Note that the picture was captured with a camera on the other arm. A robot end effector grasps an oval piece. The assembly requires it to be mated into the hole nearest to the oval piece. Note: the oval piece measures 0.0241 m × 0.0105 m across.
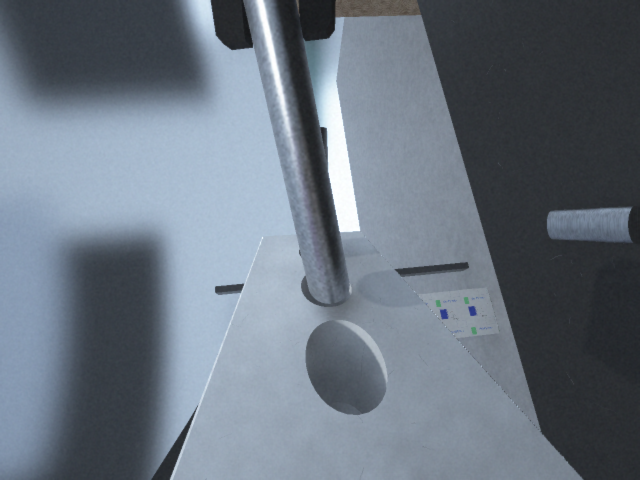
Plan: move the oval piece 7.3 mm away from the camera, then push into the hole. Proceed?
No. Tilt the oval piece's rear end 9° right, pivoting on its leading end. Then make that move, and guide it straight in.

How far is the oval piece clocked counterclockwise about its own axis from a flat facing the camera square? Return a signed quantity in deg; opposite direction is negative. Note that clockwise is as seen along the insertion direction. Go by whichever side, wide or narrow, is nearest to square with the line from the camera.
2

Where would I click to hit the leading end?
(328, 282)

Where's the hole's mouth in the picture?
(325, 285)

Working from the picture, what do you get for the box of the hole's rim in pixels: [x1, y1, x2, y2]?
[301, 268, 351, 306]

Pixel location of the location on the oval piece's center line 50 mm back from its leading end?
(284, 71)

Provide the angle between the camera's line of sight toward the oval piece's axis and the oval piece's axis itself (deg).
67°

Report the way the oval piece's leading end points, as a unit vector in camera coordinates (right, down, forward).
[0.20, 0.94, 0.26]

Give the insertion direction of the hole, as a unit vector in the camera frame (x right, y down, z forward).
[0.04, 0.97, 0.25]

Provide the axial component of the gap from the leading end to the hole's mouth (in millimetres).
3.7 mm

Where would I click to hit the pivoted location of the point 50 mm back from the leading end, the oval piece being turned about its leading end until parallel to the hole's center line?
(320, 67)

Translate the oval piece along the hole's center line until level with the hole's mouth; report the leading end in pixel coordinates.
(328, 295)

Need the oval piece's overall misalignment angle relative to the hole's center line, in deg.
9°
